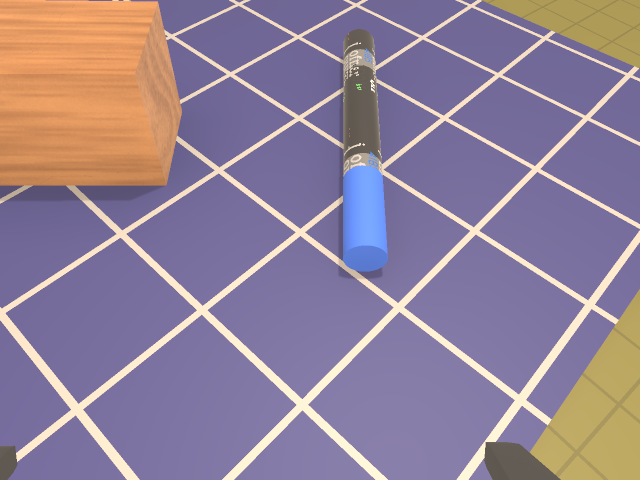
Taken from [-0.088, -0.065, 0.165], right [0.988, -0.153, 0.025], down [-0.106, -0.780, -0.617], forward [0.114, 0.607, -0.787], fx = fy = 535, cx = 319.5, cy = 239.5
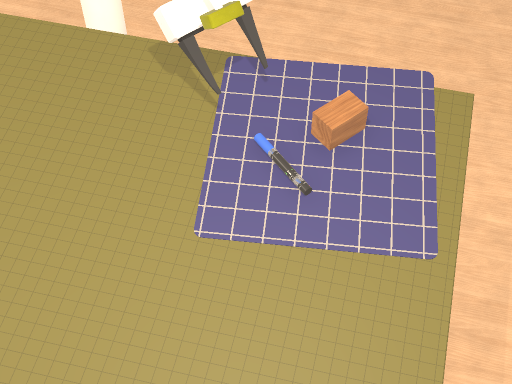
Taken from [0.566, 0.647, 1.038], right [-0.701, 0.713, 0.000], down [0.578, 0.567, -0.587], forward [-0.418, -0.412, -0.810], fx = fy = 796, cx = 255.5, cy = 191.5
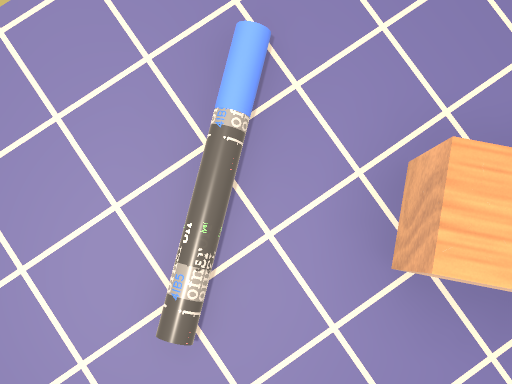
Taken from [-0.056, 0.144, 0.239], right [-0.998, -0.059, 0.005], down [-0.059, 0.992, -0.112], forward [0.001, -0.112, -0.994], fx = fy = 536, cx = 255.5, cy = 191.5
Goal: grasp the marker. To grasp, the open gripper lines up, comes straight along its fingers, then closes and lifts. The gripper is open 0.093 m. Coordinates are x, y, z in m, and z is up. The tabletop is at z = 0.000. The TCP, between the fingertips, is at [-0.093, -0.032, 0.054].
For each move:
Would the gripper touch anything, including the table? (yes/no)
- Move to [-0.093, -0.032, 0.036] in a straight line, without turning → no
